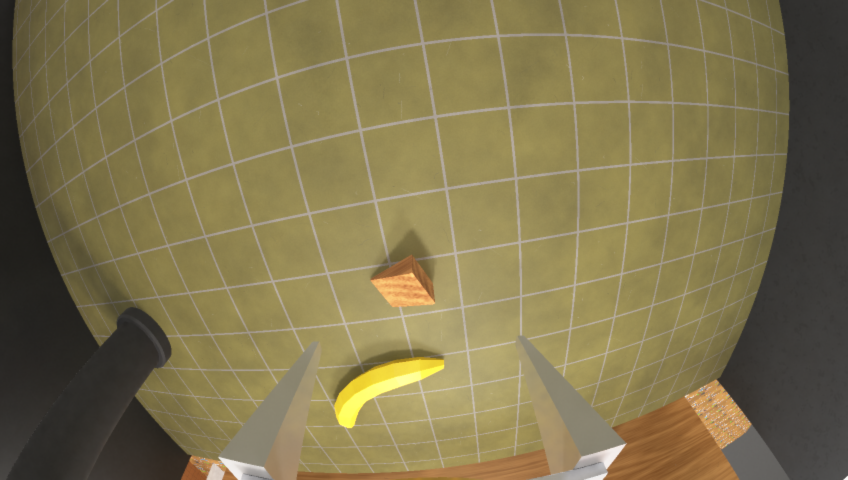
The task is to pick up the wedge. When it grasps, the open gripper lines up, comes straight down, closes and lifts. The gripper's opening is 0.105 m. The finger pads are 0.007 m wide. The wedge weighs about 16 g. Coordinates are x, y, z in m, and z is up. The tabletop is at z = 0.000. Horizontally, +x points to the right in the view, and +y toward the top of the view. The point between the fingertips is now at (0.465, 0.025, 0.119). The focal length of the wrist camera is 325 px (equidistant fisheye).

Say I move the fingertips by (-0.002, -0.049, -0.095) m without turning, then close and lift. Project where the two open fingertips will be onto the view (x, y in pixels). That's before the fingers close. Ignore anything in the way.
(352, 314) and (475, 311)

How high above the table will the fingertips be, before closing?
0.024 m

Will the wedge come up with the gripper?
No

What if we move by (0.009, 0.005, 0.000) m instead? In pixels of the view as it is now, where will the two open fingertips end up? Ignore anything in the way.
(335, 338) and (533, 331)

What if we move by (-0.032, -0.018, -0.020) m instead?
(285, 343) and (451, 343)
